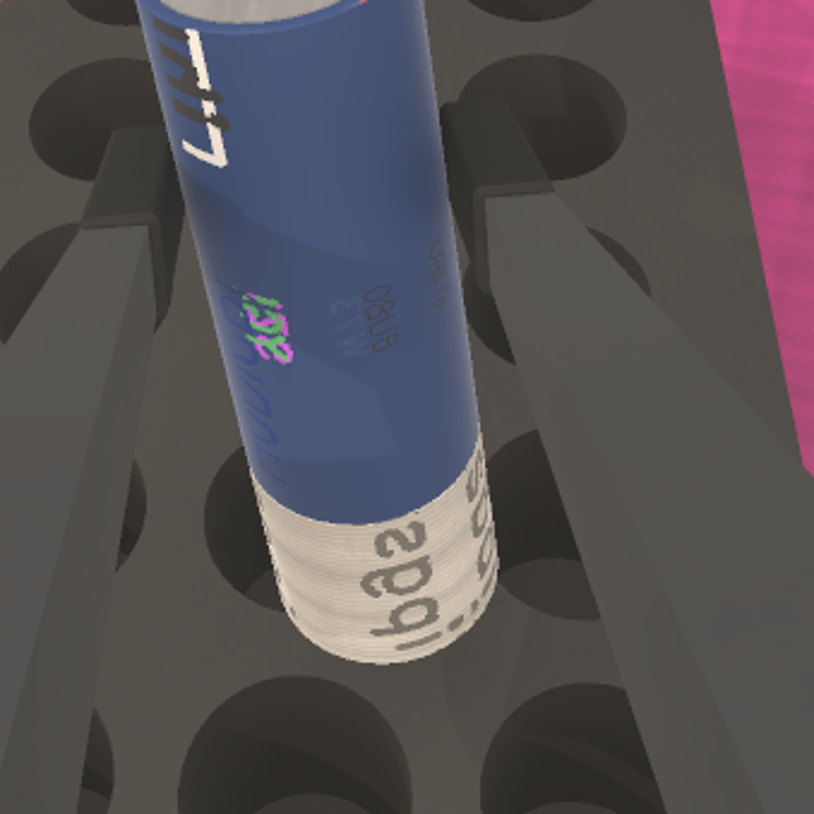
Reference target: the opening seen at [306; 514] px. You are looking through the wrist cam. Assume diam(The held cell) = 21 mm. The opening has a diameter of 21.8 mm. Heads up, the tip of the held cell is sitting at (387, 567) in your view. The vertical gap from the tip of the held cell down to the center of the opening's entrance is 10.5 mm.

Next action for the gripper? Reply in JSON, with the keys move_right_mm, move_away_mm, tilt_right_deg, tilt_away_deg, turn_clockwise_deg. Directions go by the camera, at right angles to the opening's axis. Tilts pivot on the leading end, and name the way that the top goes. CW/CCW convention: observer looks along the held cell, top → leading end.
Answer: {"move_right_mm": -7.6, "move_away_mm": 11.9, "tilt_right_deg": 5, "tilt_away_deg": -11, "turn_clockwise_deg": 0}

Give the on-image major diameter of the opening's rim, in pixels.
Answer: 207

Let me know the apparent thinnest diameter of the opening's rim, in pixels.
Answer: 190

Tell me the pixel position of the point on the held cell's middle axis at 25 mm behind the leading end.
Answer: (352, 382)

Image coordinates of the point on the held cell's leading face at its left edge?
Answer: (278, 581)

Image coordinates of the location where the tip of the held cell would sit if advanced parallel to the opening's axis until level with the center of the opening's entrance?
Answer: (389, 618)

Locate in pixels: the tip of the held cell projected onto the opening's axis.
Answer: (300, 461)

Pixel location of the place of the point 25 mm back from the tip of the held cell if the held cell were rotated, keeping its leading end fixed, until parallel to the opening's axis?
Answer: (380, 425)
